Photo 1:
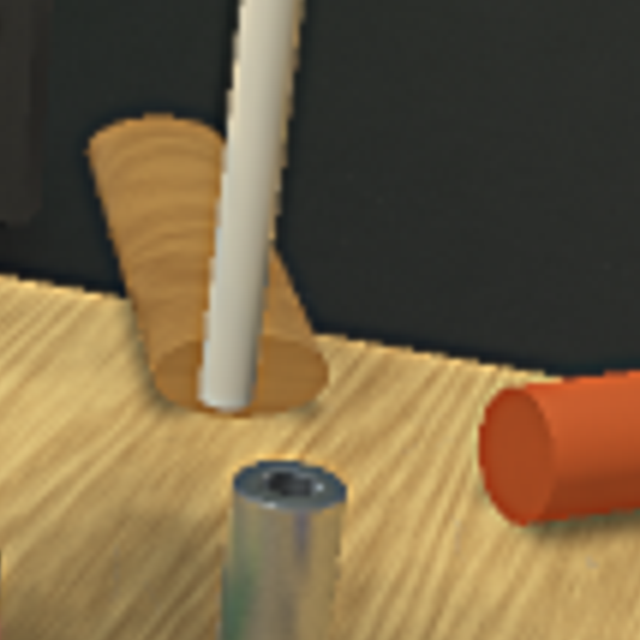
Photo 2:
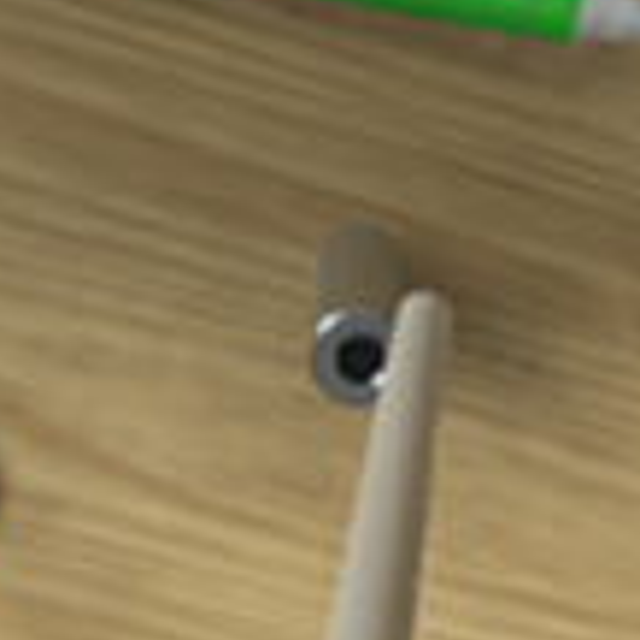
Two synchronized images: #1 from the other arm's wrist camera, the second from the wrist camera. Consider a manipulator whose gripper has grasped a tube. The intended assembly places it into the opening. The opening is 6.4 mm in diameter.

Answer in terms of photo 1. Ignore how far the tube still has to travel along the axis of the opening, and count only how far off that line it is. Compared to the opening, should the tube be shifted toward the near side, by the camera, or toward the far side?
Toward the near side, 6.7 mm.
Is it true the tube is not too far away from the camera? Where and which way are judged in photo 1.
No
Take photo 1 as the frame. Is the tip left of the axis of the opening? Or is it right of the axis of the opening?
Left
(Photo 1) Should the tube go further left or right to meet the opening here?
right
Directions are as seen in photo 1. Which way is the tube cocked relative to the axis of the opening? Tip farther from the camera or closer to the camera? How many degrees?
5.4° farther
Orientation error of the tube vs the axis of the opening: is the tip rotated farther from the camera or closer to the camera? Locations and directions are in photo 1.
Farther
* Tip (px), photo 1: (226, 395)
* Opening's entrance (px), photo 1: (290, 482)
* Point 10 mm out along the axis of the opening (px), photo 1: (300, 398)
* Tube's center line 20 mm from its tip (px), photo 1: (245, 229)
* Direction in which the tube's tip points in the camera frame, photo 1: [-0.05, 0.80, 0.60]
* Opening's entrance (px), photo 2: (361, 360)
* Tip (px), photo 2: (425, 318)
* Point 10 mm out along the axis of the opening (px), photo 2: (361, 389)
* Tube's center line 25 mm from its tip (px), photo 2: (412, 394)
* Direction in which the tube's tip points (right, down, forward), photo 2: [0.12, -0.26, 0.96]
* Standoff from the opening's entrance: 0.0067 m
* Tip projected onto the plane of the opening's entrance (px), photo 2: (422, 301)
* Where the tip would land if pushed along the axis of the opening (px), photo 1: (220, 450)
